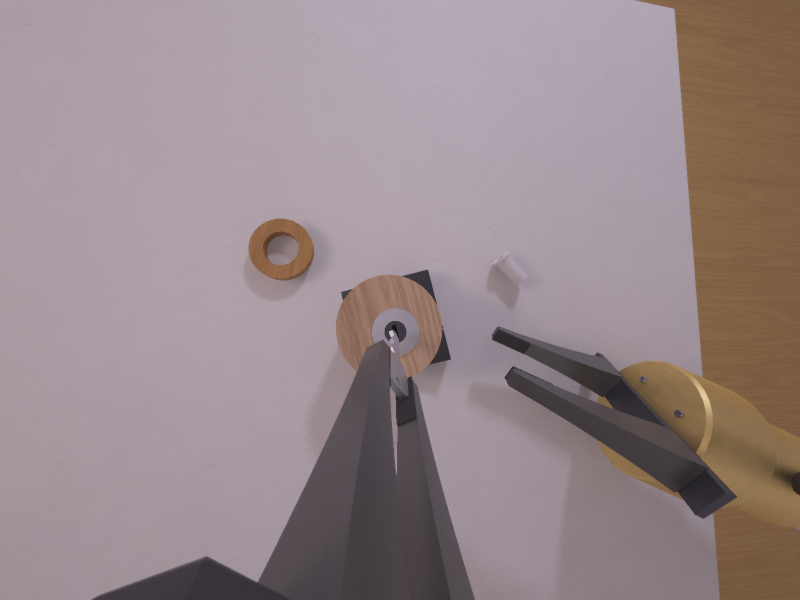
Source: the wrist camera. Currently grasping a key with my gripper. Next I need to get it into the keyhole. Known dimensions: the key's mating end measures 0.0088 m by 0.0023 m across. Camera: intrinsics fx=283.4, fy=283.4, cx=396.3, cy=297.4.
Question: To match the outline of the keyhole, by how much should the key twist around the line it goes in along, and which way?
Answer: Clockwise, 15°.

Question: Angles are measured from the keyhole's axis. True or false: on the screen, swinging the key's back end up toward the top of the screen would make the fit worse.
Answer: False

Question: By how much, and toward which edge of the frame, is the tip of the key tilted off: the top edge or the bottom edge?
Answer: 30° toward the top edge

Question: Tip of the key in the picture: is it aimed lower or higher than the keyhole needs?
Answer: higher

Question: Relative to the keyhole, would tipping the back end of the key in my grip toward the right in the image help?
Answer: No
